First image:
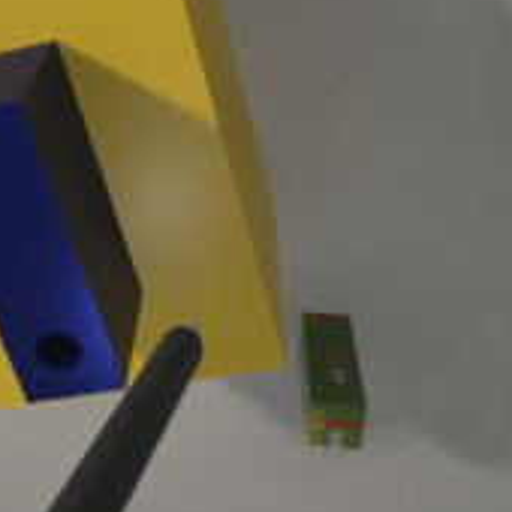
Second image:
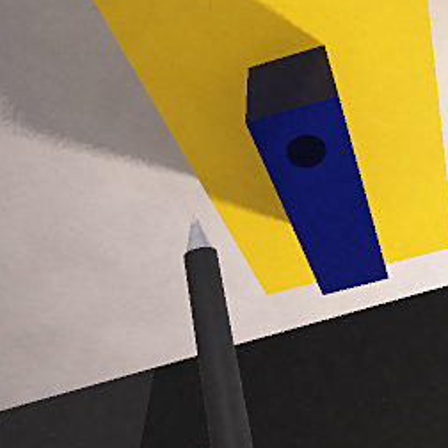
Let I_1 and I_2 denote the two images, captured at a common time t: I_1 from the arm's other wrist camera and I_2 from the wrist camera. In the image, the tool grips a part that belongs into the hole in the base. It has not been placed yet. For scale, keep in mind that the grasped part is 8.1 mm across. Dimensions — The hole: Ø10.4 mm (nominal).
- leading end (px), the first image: [196, 323]
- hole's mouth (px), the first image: [58, 351]
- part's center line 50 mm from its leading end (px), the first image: [110, 471]
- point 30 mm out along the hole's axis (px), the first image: [19, 482]
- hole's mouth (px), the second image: [306, 151]
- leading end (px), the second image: [193, 214]
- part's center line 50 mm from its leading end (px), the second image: [228, 424]
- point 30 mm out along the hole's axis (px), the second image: [317, 237]
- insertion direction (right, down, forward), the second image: [-0.11, -0.63, 0.77]
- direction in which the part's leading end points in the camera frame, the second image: [-0.28, -0.83, 0.48]
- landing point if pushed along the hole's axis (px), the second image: [196, 202]
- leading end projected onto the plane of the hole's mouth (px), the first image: [198, 305]

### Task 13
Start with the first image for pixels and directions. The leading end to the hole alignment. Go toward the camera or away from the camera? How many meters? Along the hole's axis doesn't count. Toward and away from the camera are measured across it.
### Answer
away, 0.019 m

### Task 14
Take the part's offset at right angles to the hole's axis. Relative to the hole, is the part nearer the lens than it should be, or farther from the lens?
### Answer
Nearer

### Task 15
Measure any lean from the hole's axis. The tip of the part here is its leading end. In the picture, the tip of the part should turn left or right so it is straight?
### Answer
left

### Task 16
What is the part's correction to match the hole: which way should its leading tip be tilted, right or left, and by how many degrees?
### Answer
Left, 13.9 degrees

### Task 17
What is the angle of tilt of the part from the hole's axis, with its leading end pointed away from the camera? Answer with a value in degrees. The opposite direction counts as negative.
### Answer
18.1

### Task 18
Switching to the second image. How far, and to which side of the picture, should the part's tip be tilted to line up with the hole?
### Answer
12.9° to the right

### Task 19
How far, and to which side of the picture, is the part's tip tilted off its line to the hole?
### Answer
12.9° to the left
